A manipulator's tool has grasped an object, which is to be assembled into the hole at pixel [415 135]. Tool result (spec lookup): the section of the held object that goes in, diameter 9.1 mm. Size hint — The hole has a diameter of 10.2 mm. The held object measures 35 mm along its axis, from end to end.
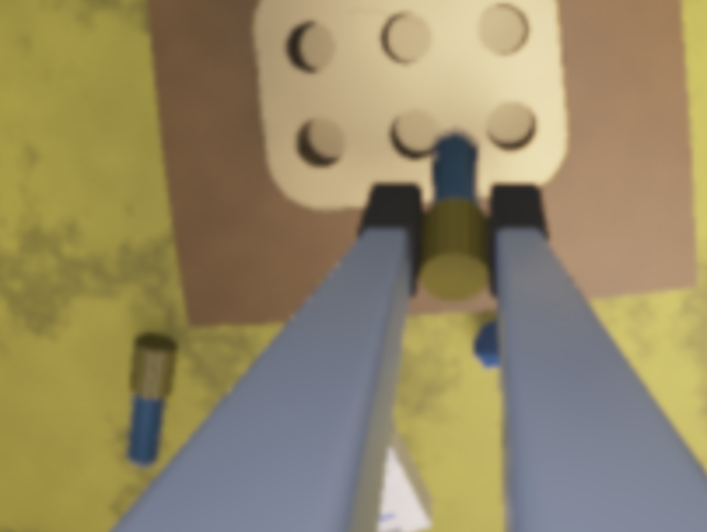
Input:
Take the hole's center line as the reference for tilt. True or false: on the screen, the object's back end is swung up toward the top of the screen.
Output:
False

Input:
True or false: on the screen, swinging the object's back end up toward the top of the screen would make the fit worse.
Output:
False

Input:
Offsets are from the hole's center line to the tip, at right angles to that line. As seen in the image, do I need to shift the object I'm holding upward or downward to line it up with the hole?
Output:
upward

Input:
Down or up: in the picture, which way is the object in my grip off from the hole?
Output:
down

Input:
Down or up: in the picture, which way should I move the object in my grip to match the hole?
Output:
up

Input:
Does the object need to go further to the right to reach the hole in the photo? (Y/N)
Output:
N
